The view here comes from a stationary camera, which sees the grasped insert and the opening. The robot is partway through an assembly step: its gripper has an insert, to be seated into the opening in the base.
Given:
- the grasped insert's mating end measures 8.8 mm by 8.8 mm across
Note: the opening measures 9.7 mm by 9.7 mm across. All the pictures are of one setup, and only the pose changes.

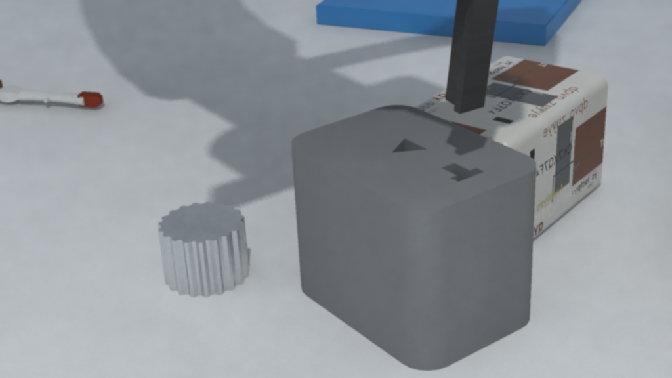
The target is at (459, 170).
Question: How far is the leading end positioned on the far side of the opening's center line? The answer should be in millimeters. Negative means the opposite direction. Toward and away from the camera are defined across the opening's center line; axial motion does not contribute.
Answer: +5

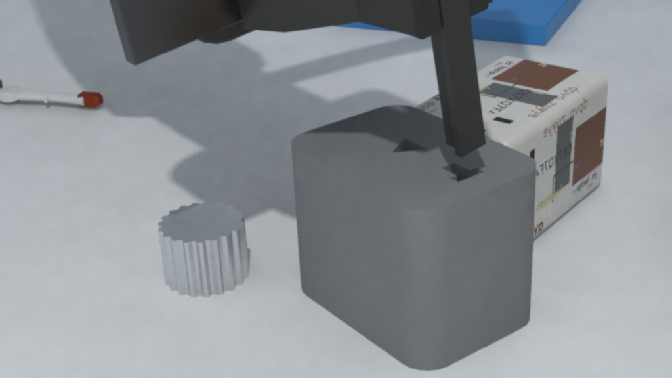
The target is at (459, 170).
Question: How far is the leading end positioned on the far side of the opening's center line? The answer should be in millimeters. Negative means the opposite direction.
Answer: -3

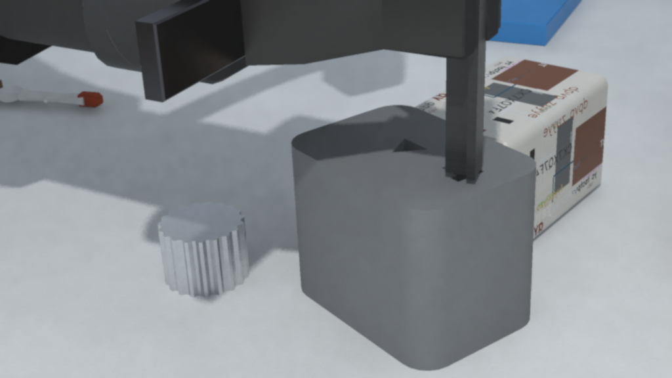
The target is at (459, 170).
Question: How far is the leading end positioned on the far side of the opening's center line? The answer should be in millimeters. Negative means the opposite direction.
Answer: -4

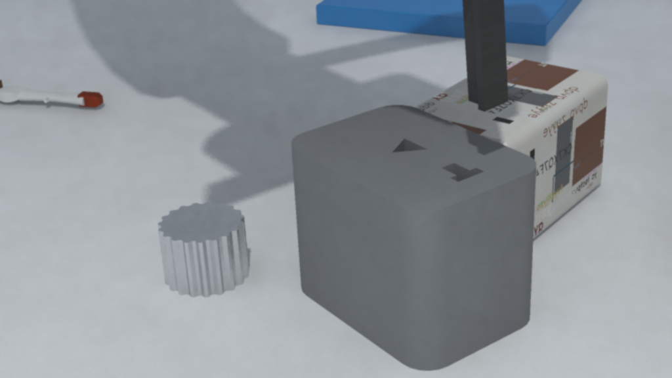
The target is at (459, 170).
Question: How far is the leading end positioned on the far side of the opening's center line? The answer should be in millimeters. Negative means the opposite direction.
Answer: +4
